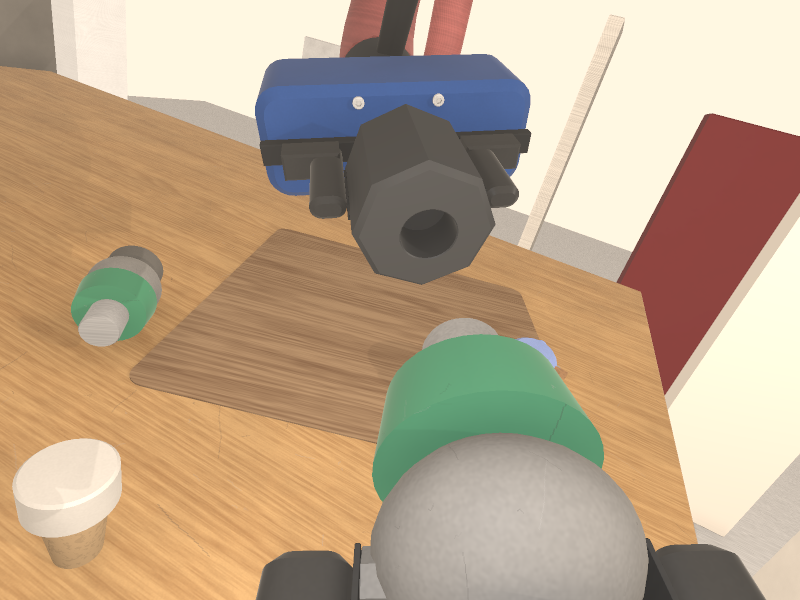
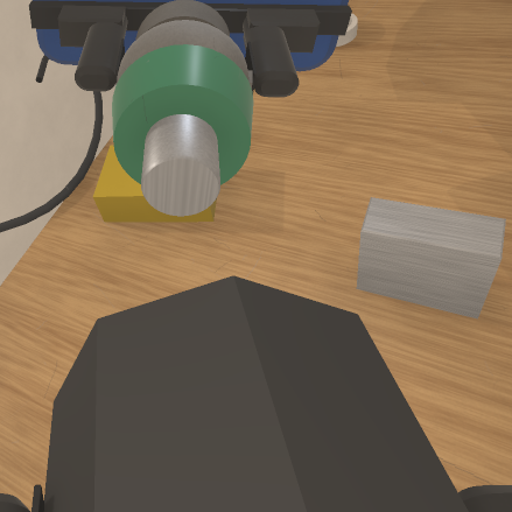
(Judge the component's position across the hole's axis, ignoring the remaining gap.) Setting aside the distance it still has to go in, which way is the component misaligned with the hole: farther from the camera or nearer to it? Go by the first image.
Nearer
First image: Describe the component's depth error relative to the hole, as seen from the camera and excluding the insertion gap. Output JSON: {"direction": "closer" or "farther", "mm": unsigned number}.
{"direction": "closer", "mm": 4.5}
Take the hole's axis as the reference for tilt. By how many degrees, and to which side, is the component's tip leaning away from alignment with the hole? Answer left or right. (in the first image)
4 degrees, right
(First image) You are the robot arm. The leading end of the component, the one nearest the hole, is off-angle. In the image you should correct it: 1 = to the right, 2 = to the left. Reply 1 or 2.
2
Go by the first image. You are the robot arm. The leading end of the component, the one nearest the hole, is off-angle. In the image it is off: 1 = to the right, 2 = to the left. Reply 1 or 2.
1
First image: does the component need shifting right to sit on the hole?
yes
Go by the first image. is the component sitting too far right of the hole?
no
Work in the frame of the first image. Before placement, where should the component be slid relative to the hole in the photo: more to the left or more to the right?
It should be slid more to the right.
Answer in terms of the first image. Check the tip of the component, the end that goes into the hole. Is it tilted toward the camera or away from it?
Away from it
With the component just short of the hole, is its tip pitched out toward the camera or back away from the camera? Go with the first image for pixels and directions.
Back away from the camera
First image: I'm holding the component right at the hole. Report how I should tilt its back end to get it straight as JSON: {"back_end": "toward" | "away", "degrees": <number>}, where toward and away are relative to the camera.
{"back_end": "away", "degrees": 11}
